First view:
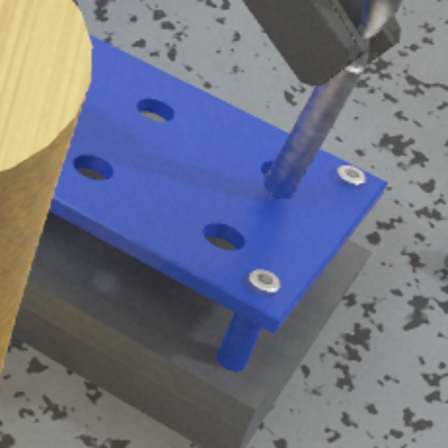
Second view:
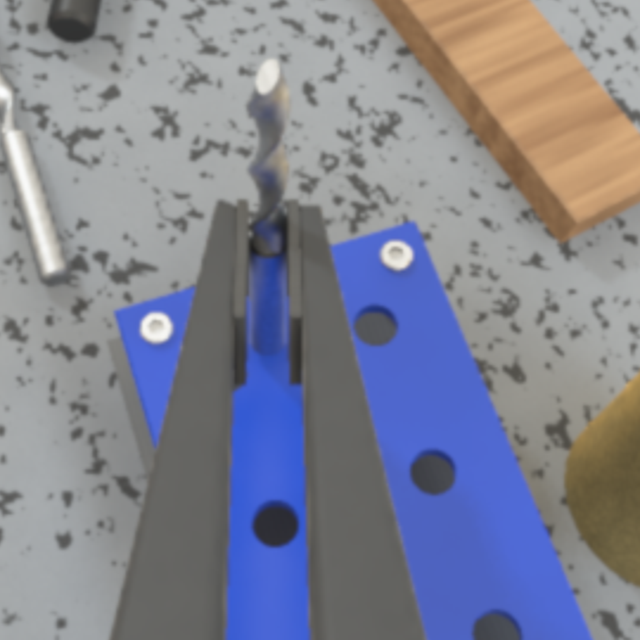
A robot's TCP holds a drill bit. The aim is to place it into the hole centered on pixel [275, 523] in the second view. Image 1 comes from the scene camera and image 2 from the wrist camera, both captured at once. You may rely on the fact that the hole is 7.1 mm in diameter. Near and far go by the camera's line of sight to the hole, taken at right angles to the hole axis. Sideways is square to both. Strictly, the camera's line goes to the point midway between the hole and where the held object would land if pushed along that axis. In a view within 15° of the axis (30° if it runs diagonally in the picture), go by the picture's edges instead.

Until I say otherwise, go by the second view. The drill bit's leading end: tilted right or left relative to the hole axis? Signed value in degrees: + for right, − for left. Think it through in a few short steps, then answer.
Leading end at (267, 342)
50 mm back along its center line: (267, 153)
If it were straight, that would be at (265, 190)
The difference has a component of 2.8 px right
At about 7.94 px/mm, that's 2.8 / 7.94 = 0.4 mm
Its back end leans asin(0.4 / 50) = 0° that way
Final answer: 0
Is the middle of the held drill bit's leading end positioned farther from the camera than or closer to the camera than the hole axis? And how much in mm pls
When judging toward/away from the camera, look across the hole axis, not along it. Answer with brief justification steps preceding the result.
The second view: leading end at (267, 342), hole at (275, 523)
The first view: leading end at (277, 190), hole at (155, 110)
Let g be the gap along the axis, d the offset away from the second view's camera, and s the offset to the right in the second view
s ≈ -0.8 mm
In the second view it looks 27.3 mm out along the axis: 0.26 g + 0.96 d + 0.01 s = 27.3
In the first view it looks -6.3 mm out along the axis: 0.85 g - 0.29 d - 0.44 s = -6.3
Solving: g = 1.7 mm, d = 28.0 mm
Final answer: Farther, 28.0 mm
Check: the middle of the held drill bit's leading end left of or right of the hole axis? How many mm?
Left, 0.8 mm
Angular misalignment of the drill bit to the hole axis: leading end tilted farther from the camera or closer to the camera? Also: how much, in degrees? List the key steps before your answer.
If it were straight, the drill bit would be seen about 22° from end-on
It's seen about 28° from end-on
Its back end leans 28 - 22 = 6° farther from the camera, so its leading end points closer to the camera
Final answer: Closer, 6°
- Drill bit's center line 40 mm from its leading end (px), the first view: (378, 8)
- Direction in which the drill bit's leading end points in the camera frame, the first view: [-0.23, 0.74, 0.63]
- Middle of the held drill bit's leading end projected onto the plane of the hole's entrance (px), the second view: (267, 346)
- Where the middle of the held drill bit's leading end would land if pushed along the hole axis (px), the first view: (274, 197)
